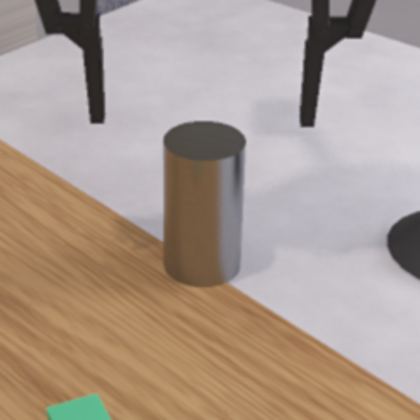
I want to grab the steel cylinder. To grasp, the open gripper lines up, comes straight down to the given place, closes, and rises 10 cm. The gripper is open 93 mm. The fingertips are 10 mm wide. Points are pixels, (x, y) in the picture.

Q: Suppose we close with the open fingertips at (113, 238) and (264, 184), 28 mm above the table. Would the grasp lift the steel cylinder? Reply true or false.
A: true
